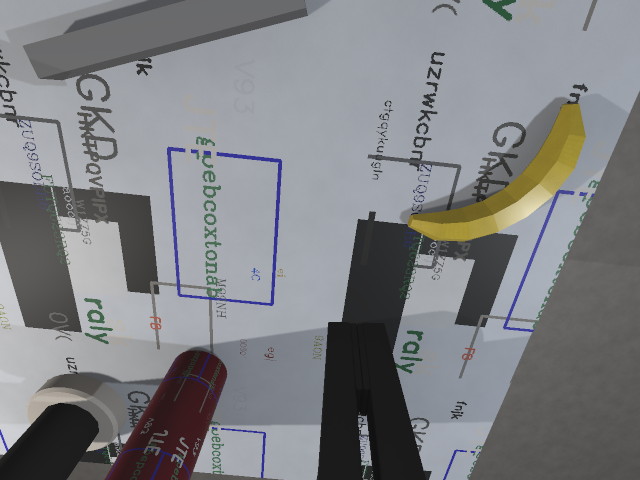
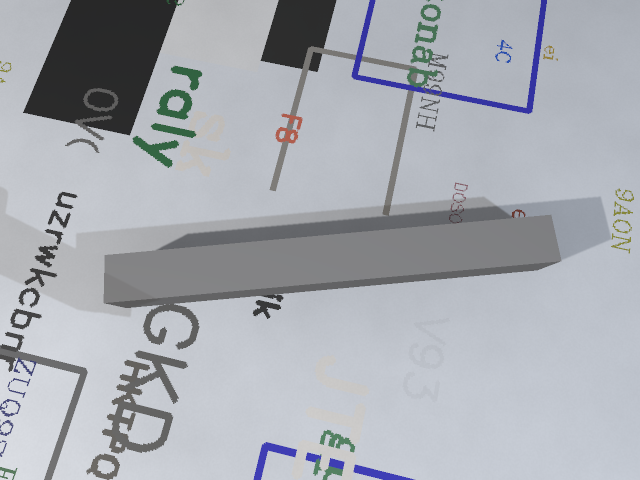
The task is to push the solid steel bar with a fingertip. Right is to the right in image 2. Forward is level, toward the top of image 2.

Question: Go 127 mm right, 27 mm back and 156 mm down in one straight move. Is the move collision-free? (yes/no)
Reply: no
